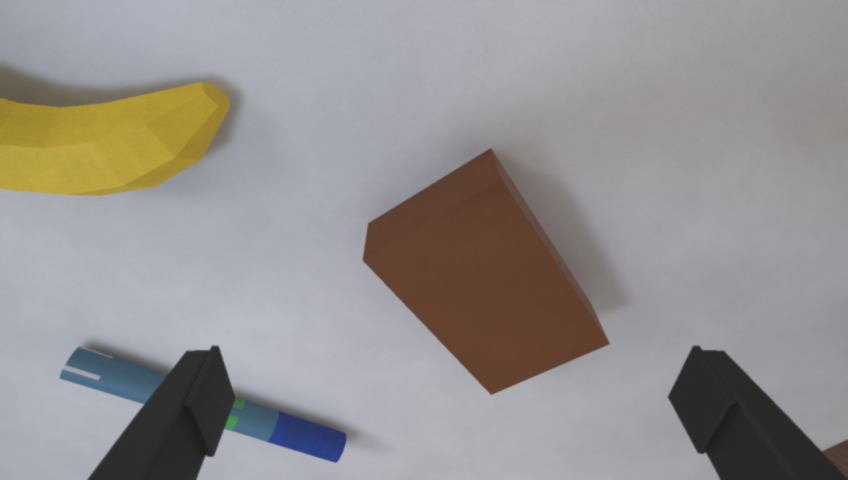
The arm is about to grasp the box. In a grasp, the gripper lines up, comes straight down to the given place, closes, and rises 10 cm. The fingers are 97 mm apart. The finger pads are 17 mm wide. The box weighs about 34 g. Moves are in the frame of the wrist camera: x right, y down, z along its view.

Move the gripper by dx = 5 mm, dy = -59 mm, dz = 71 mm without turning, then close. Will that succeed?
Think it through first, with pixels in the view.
Open fingertips: [323, 155] and [588, 158]
Their height above the table: 3 mm
Way in: clear.
The fingers overlap it by 22 mm from their tips.
They meet a corner or a slope.
That's too steep for friction to hold.
Answer: No.

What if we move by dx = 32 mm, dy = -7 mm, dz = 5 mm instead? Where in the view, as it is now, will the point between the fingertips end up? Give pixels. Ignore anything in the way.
[595, 333]

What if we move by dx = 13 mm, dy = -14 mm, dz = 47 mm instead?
[487, 285]
